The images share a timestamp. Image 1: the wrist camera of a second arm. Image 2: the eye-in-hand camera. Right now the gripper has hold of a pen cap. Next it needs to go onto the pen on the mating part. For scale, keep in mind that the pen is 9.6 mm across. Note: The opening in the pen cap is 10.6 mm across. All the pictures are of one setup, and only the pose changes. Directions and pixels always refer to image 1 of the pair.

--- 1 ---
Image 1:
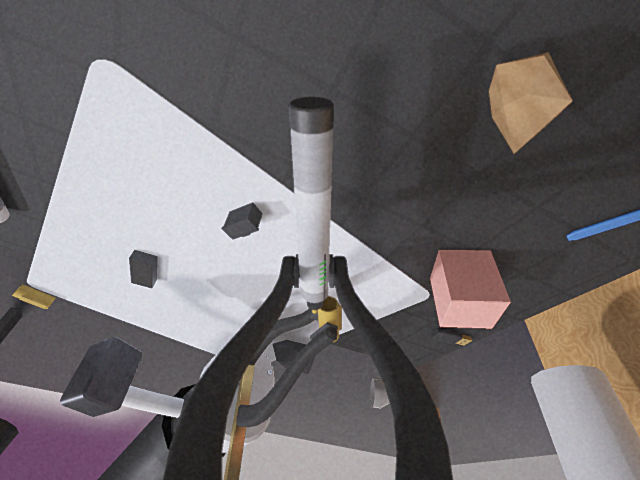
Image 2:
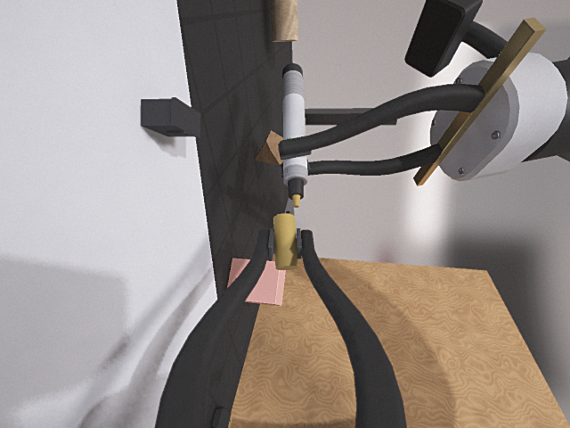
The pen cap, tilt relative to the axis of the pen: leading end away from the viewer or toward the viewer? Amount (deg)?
3 degrees away

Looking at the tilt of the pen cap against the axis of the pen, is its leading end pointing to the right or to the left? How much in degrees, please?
3 degrees left

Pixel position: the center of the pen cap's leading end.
[328, 303]

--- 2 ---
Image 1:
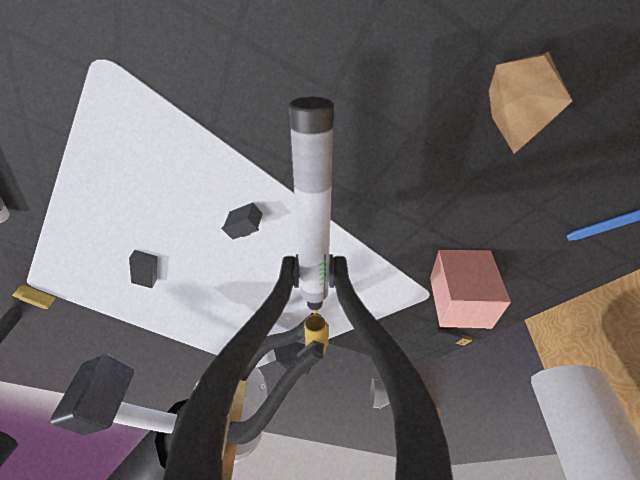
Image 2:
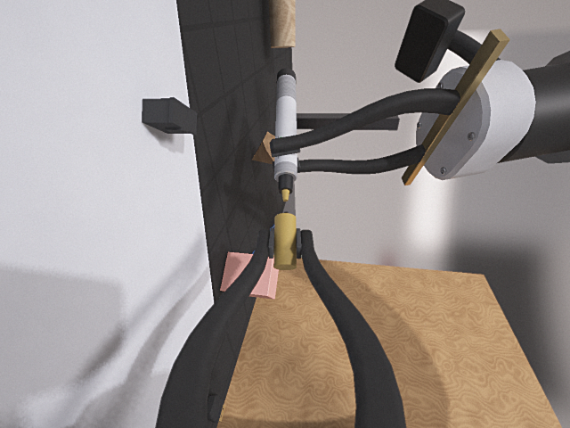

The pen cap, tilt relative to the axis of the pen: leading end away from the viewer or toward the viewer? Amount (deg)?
0 degrees

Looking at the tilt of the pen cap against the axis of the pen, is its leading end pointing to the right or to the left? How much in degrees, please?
0 degrees

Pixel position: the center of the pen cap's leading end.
[315, 323]

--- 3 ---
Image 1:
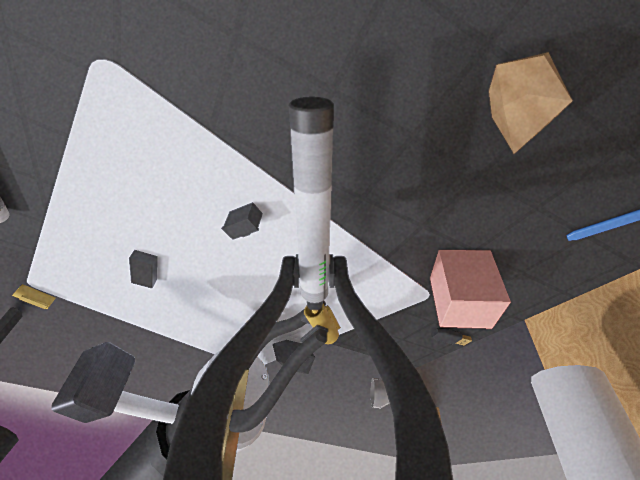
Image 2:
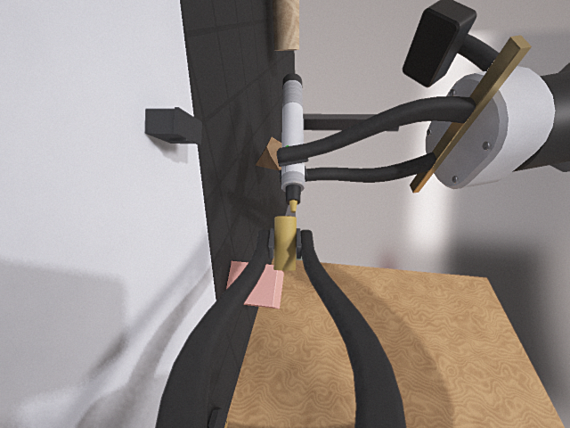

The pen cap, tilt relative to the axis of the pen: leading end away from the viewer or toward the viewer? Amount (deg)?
1 degree toward

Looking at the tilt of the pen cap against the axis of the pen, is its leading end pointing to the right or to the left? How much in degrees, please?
19 degrees left

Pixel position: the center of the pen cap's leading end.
[313, 308]
